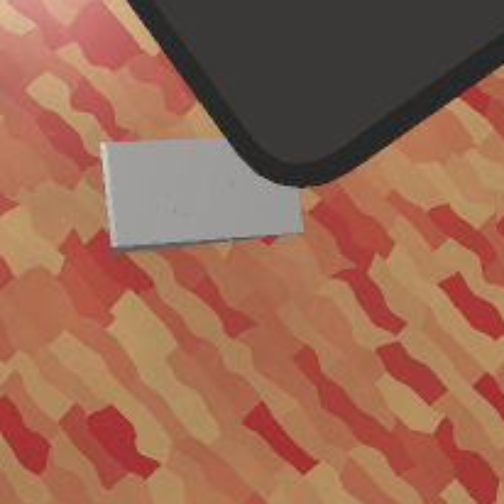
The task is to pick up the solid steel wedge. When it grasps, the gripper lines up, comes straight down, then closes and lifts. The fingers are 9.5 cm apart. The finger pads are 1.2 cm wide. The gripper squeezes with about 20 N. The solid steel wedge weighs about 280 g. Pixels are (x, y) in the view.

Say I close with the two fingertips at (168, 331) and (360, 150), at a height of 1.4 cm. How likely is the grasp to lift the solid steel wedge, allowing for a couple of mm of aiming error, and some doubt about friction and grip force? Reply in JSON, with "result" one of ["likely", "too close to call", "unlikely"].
{"result": "unlikely"}
